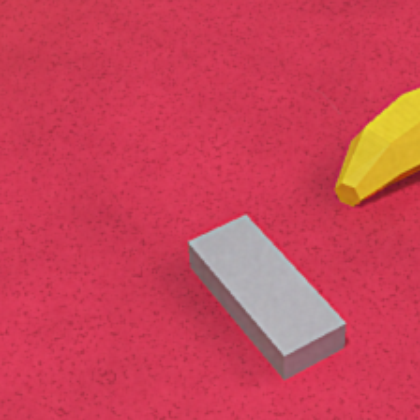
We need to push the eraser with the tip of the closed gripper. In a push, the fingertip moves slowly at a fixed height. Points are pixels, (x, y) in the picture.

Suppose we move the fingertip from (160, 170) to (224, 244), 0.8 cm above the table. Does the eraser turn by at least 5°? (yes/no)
no
